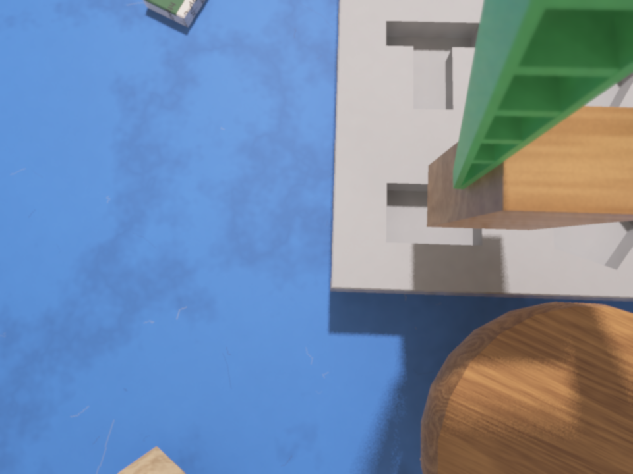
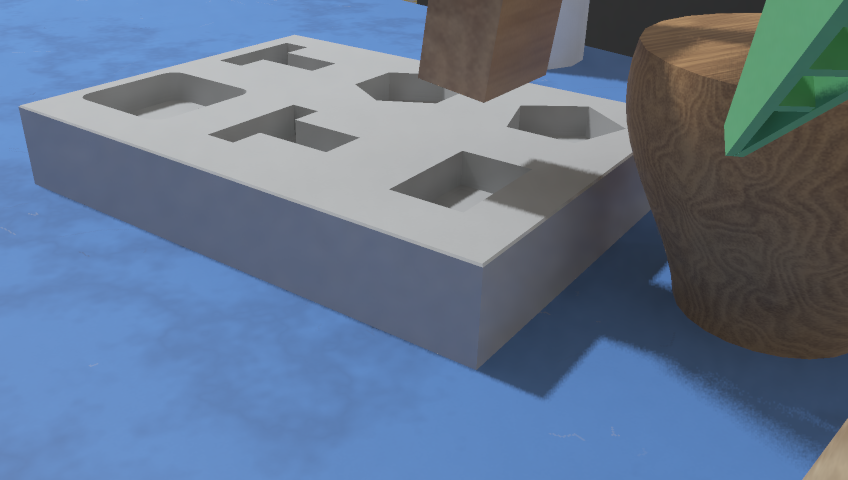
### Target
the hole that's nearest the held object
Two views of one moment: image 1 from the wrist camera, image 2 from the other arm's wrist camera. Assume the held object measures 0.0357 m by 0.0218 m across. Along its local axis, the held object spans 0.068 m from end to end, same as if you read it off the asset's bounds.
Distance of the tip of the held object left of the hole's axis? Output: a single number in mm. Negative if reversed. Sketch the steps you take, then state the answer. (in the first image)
Leading end at [478, 197], hole at [433, 213]
Gap along the axis ≈ 29.0 mm
Pushed straight in, it lands at [455, 214]
Its miss has a component of 21.1 px right
Scale that way ≈ 2.42 px/mm
Offset = 21.1 / 2.42 = 8.7 mm
Final answer: -8.7
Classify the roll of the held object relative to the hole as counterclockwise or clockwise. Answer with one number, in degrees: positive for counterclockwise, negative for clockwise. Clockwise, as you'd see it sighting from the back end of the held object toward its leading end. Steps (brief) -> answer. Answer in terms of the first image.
Across its leading end, its midline runs from [477, 228] to [479, 166]
Matched to the hole, that would run from [477, 228] to [479, 166]
So it's rolled about 0°
Final answer: 0
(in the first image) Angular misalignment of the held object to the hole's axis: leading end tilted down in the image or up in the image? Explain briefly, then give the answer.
Leading end at [478, 197]
50 mm back along its center line: [548, 174]
If it were straight, that would be at [546, 148]
The difference has a component of 25.6 px down in the image
At about 3.97 px/mm, that's 25.6 / 3.97 = 6.4 mm
Its back end leans asin(6.4 / 50) = 7° that way, so its leading end points up in the image
Final answer: up
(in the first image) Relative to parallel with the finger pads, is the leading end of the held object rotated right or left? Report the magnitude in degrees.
left, 1°
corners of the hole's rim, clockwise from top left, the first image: [386, 182], [480, 185], [482, 245], [386, 242]
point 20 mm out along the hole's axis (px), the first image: [446, 202]
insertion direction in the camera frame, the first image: [0.02, 0.16, 0.99]
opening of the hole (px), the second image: [462, 178]
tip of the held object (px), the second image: [484, 76]
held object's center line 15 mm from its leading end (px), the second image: [493, 25]
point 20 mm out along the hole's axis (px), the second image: [466, 114]
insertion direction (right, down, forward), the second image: [-0.02, 0.89, 0.46]
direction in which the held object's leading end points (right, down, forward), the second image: [-0.13, 0.85, 0.51]
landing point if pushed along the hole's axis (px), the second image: [478, 170]
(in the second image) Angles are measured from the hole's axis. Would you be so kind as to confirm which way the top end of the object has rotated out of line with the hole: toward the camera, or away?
Toward
